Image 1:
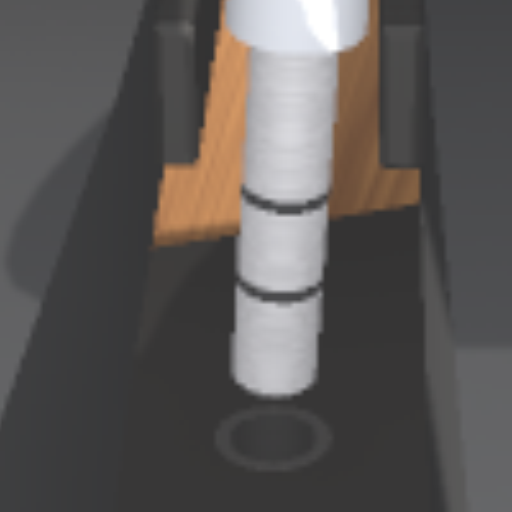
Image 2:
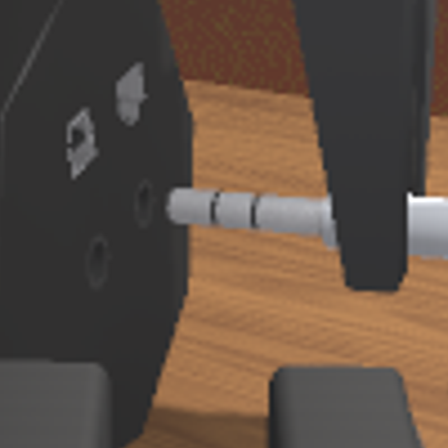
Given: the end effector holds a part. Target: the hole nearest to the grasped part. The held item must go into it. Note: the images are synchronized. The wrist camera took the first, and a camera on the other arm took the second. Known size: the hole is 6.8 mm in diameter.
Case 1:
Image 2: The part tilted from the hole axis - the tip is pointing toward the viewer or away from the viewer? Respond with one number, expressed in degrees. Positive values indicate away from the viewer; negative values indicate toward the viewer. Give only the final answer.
3.5
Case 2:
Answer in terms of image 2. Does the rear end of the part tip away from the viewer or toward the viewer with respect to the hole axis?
Toward
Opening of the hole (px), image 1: (273, 437)
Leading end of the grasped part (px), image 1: (273, 382)
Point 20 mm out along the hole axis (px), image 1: (269, 212)
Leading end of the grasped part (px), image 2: (171, 204)
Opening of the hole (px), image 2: (144, 203)
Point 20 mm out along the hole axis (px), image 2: (249, 209)
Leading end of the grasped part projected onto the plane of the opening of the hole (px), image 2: (144, 203)
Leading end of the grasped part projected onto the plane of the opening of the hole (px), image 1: (274, 438)
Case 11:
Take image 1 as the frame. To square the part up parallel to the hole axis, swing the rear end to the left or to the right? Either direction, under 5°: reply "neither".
neither
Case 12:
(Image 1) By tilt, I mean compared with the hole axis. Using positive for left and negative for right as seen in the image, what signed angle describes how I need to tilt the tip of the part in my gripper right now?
-3.8°
